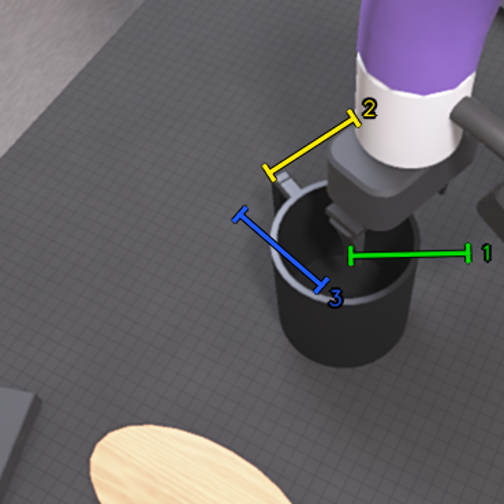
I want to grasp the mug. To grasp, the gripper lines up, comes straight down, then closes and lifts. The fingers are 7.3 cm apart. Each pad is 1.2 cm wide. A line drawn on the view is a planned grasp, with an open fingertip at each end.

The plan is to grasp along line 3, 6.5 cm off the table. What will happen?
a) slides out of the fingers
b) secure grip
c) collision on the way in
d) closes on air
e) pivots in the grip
b
